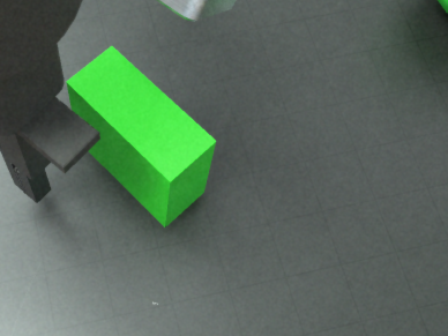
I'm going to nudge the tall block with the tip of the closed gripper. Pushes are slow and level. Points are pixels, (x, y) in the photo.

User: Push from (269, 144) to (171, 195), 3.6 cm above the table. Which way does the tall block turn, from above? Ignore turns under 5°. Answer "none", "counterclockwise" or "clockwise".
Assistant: clockwise
